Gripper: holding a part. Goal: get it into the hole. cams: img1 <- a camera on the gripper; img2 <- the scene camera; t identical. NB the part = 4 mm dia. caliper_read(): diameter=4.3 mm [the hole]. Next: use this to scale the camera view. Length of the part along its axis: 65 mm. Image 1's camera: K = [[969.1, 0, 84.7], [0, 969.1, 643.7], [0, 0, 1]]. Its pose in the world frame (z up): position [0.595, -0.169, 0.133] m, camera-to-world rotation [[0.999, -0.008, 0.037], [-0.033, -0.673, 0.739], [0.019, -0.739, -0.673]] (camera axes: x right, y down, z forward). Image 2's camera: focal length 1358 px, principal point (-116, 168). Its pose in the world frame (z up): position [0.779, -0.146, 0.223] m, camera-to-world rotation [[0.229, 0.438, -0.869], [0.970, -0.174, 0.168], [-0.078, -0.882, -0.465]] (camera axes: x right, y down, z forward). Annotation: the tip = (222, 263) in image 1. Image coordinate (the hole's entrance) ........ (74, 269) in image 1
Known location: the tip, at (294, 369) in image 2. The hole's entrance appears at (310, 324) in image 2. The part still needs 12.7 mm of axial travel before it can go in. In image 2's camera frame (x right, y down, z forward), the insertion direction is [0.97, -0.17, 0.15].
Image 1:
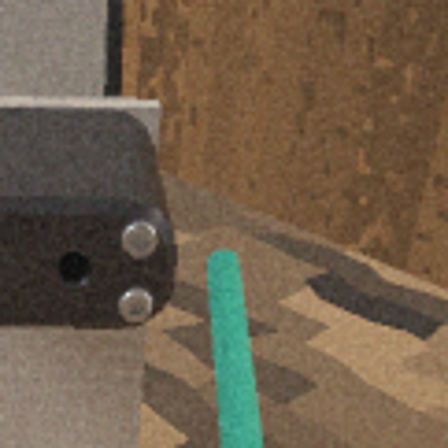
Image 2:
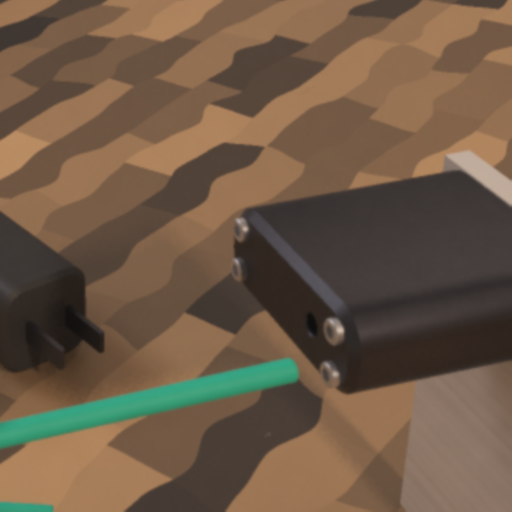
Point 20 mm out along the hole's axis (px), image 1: (75, 333)
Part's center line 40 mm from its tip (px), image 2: (55, 423)
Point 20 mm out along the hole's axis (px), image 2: (204, 345)
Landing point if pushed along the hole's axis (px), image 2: (367, 354)
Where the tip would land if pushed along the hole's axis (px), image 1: (211, 226)
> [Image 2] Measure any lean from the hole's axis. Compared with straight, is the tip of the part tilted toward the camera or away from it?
The tip is tilted 6° toward the camera.
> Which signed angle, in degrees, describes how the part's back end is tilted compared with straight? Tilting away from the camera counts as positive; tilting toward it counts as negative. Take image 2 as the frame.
+6°
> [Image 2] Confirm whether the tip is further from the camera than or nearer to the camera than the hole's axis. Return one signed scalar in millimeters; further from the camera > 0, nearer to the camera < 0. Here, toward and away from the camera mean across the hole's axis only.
-17.7
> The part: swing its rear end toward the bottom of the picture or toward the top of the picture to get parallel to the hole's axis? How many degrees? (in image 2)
Up, 1°
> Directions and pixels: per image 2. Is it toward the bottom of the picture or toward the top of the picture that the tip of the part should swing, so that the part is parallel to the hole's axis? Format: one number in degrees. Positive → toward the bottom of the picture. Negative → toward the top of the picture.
1
